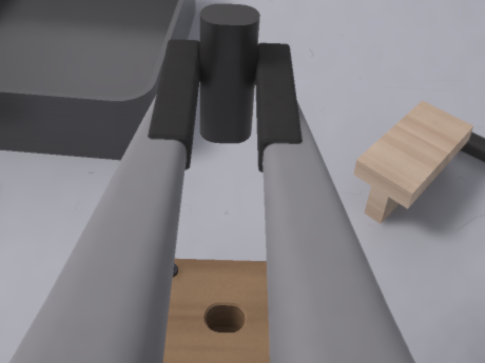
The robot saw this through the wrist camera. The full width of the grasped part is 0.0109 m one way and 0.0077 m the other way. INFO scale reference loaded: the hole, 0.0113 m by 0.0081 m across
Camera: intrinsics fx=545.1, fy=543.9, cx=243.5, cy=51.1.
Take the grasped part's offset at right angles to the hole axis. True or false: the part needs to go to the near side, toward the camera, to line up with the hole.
False
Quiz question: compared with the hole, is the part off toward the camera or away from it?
Toward it
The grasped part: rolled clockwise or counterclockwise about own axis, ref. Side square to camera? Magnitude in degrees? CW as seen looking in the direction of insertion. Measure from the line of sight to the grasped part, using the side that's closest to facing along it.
0 degrees
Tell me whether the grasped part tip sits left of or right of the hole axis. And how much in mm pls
Left, 2.1 mm
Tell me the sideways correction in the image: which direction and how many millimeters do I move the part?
Right, 2.1 mm
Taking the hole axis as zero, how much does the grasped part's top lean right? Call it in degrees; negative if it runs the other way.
0
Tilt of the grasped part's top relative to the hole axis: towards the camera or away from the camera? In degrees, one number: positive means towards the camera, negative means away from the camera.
0
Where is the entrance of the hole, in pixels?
(225, 317)
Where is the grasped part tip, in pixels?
(225, 130)
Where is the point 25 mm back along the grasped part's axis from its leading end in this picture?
(229, 28)
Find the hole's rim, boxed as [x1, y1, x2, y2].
[205, 304, 244, 331]
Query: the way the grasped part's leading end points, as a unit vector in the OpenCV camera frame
[-0.05, 0.83, 0.55]
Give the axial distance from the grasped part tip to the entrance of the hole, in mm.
72.8 mm
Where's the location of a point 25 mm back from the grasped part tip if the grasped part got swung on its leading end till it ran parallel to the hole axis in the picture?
(229, 28)
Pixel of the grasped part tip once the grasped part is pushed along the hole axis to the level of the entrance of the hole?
(217, 324)
